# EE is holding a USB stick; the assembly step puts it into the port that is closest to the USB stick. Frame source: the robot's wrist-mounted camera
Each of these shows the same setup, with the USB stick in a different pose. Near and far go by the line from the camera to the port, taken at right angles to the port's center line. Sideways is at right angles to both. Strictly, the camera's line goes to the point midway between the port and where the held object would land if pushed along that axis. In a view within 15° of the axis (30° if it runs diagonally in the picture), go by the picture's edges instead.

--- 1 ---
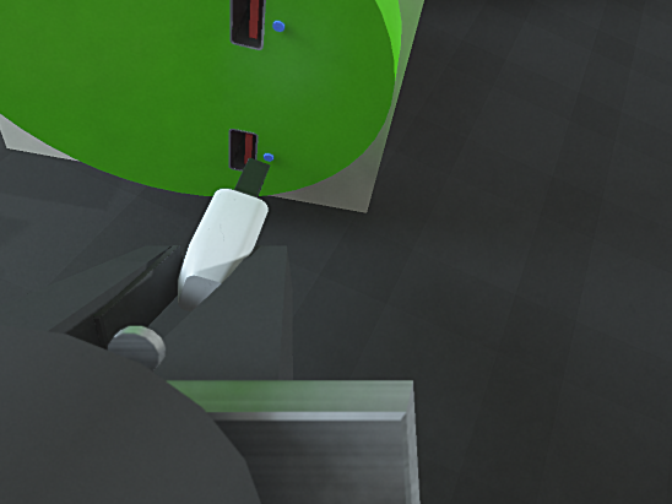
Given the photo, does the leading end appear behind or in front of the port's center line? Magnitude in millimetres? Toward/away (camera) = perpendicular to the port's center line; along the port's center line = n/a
1.4 mm behind

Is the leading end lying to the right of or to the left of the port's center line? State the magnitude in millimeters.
3.7 mm right

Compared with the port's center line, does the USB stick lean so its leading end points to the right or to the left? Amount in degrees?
3.5° right

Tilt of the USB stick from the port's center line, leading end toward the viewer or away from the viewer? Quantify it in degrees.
8.7° away

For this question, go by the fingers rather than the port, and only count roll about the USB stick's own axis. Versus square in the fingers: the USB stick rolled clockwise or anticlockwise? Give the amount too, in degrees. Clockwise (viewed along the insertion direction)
28.3° clockwise

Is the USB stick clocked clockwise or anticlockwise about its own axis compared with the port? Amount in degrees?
10.3° clockwise

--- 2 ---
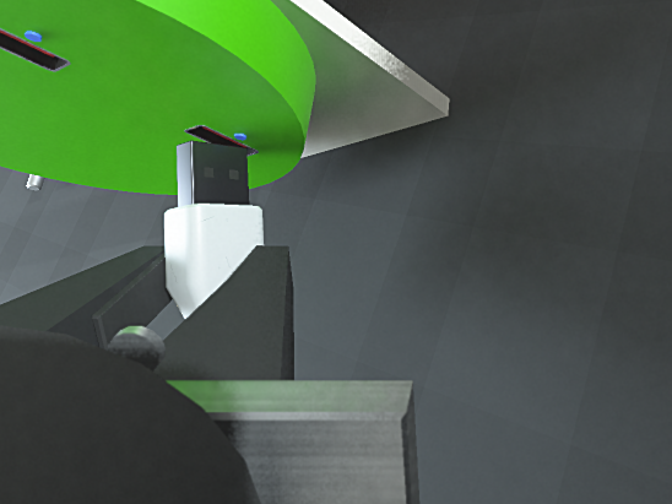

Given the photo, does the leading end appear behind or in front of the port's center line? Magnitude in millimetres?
1.2 mm in front

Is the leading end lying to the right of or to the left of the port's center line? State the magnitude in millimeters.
1.5 mm left

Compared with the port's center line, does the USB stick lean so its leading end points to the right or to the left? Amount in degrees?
14.4° left

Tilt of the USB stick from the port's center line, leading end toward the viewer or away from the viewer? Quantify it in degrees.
9.4° toward

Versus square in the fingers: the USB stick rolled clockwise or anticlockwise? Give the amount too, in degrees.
30.4° anticlockwise

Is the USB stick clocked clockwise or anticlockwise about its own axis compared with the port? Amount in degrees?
0.4° clockwise

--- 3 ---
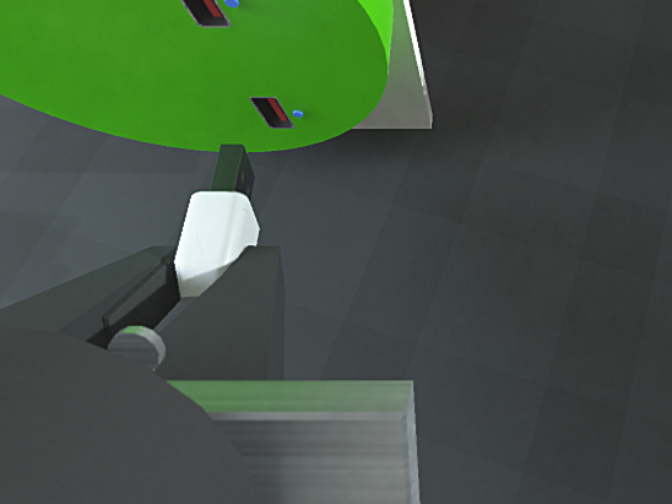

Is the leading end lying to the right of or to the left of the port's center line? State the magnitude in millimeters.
4.8 mm left

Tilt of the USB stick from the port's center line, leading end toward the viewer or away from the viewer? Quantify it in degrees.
9.4° away

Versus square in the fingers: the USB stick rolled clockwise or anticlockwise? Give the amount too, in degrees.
7.9° clockwise

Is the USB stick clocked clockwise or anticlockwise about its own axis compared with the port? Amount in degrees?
8.2° clockwise

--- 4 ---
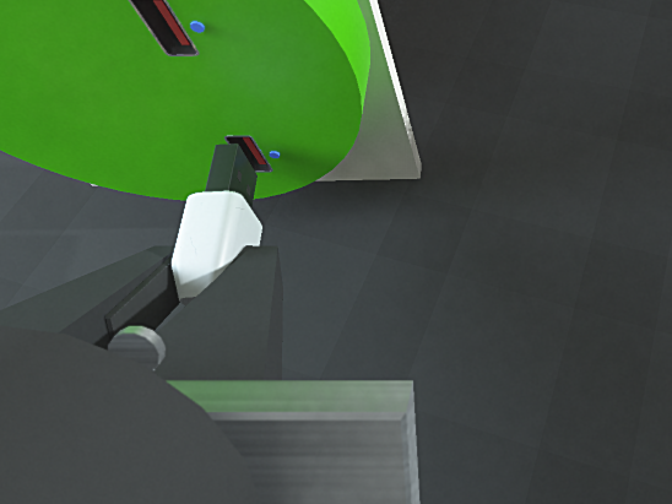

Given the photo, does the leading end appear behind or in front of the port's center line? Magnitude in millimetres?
0.3 mm in front

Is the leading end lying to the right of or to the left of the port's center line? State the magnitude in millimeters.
1.9 mm left

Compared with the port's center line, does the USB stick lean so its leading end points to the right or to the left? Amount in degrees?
3.6° left

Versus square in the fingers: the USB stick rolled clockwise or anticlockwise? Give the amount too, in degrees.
0.0°

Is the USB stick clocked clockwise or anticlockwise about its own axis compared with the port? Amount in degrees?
2.4° clockwise

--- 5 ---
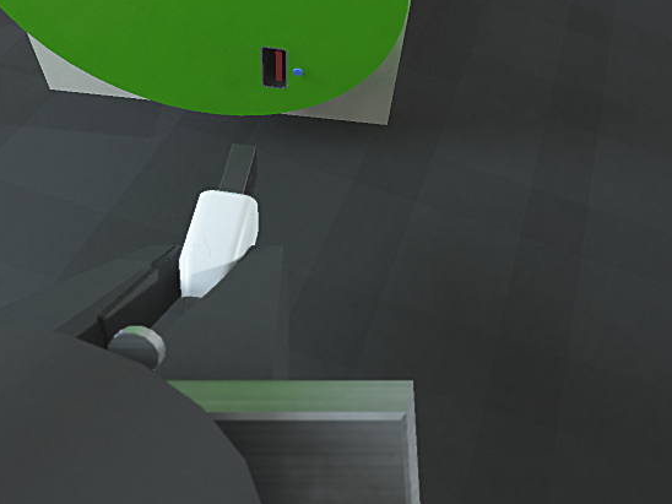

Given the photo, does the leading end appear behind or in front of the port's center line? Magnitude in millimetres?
1.3 mm in front

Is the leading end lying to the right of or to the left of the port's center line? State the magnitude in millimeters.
2.2 mm left

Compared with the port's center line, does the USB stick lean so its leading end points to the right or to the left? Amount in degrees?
3.6° right

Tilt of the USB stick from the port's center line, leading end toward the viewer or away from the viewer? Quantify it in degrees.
4.7° toward

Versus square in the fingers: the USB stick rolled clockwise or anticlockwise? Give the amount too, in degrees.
17.3° clockwise

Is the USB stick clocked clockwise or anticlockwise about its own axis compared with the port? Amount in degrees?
1.7° clockwise

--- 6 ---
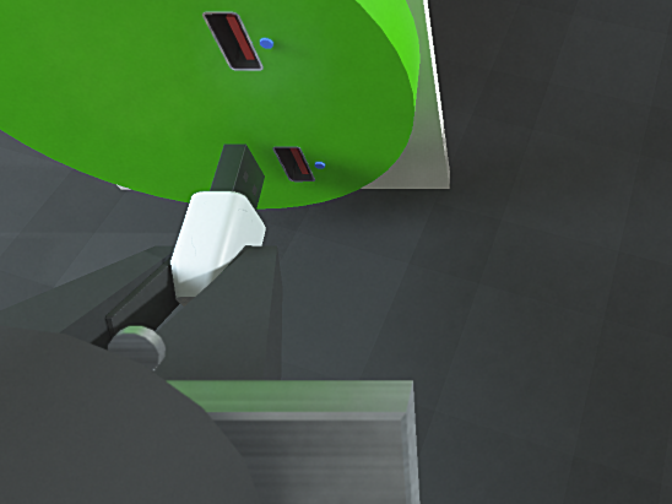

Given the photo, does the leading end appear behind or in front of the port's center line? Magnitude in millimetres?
0.2 mm in front

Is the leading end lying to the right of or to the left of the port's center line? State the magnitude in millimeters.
9.6 mm left

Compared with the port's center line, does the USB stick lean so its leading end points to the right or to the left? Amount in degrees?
0.0°

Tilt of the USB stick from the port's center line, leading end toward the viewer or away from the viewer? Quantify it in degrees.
0.1° toward

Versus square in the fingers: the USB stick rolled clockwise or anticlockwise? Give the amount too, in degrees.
0.0°

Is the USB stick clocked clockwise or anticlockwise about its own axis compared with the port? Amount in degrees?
0.0°

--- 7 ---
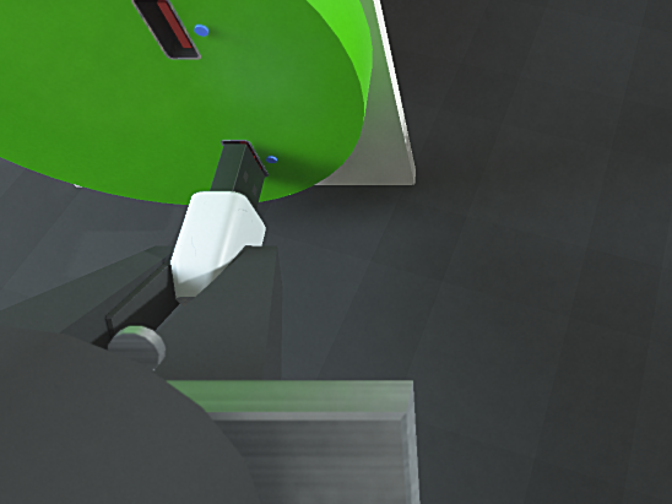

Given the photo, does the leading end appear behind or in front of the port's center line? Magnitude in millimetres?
0.1 mm behind

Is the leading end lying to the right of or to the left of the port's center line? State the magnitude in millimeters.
0.0 mm

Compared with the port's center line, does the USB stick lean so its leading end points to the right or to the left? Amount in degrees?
0.3° right

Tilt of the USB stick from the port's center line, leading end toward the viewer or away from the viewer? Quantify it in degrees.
0.3° toward

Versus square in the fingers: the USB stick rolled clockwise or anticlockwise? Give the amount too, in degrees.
0.0°

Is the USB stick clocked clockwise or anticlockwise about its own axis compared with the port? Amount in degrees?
0.0°

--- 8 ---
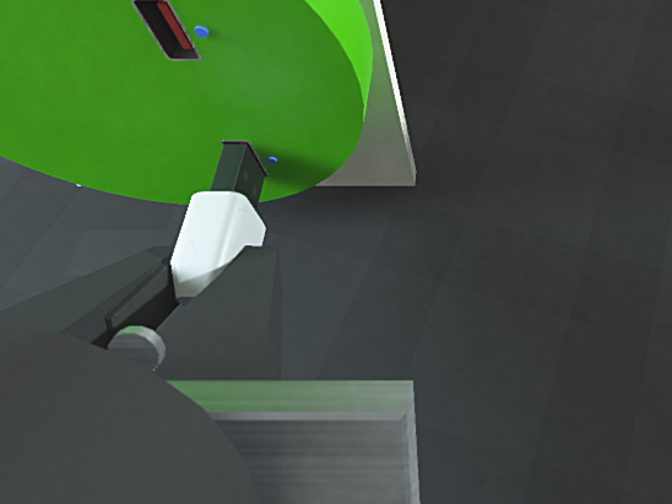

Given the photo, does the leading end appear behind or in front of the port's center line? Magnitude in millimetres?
0.0 mm

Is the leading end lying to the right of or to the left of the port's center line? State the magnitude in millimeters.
0.0 mm

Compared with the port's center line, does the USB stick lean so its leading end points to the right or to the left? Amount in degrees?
0.0°

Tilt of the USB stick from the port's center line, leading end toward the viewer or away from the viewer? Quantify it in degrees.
0.0°

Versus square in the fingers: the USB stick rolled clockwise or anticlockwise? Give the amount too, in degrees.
0.0°

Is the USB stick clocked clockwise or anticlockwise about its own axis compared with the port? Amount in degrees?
0.0°
